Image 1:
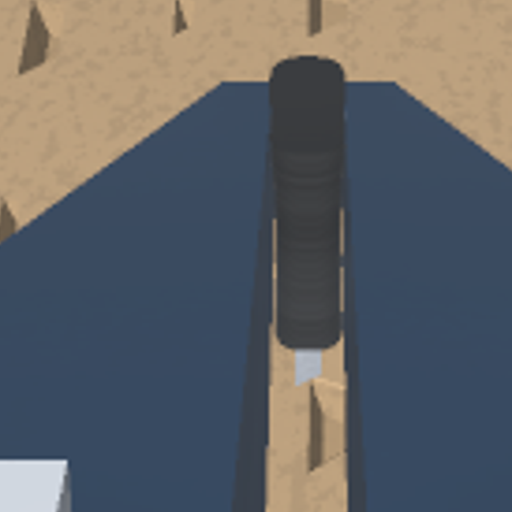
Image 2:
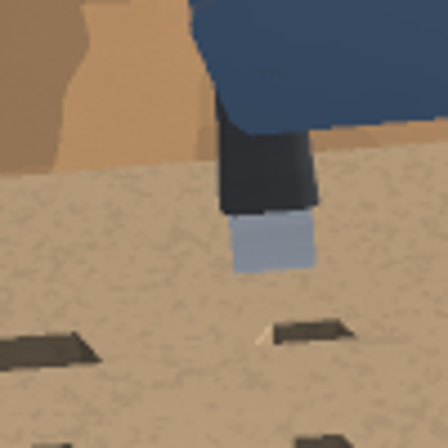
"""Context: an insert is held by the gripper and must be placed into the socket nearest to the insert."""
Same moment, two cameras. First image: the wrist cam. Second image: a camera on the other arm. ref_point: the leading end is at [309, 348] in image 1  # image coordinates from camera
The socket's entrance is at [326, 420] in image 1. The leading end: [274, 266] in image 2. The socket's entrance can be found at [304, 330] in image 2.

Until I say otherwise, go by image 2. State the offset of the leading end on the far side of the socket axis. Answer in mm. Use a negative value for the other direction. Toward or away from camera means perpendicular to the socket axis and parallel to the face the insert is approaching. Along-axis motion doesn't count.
-0.1

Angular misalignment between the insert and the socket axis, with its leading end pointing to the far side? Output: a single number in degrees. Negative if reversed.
-11

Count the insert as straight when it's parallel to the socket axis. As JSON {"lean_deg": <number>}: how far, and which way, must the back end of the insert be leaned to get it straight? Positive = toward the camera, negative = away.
{"lean_deg": 11}

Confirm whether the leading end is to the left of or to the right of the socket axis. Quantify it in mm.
left, 2.1 mm

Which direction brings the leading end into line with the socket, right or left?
right
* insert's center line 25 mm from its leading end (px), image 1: [307, 125]
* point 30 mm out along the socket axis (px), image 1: [237, 175]
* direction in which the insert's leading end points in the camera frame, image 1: [0.00, 0.73, 0.68]
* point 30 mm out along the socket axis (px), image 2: [282, 21]
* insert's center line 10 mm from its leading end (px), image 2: [264, 154]
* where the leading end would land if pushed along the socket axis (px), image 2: [279, 332]
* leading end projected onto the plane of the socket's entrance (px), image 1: [326, 396]

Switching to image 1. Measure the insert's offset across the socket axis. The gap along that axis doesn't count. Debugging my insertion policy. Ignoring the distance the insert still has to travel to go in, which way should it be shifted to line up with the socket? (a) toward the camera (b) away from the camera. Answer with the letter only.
a

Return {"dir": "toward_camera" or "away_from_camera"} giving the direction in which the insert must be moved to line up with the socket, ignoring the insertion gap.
{"dir": "toward_camera"}
